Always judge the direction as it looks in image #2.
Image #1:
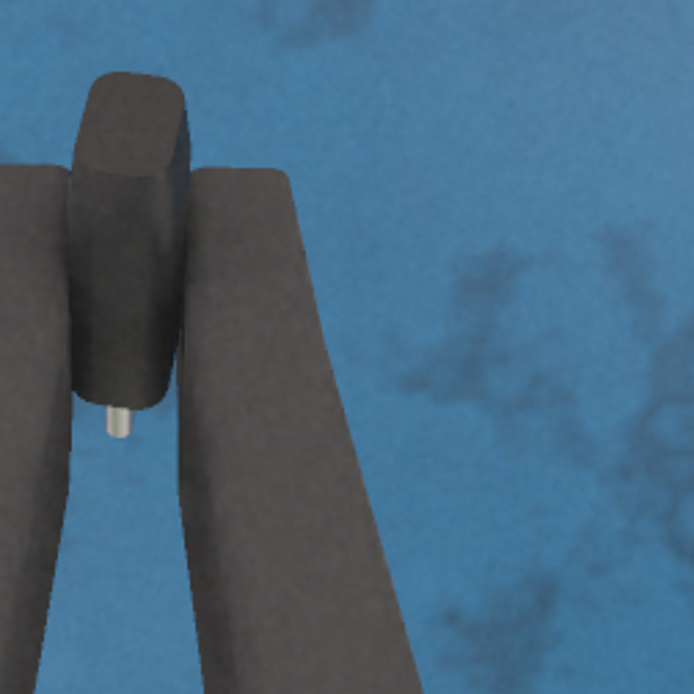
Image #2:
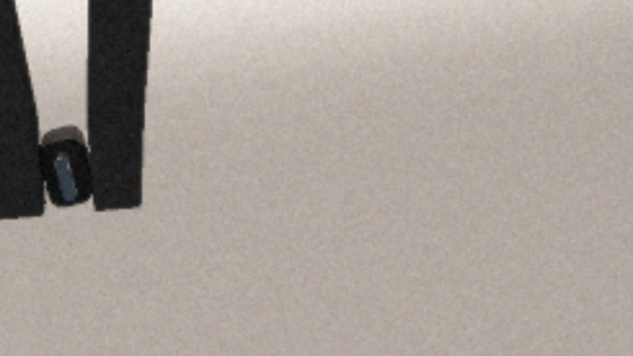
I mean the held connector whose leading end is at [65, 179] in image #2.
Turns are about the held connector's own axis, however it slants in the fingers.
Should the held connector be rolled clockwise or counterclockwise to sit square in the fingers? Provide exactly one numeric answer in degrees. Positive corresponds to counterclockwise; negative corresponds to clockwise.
-9
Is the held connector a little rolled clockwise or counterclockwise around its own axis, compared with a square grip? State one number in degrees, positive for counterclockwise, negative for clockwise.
9
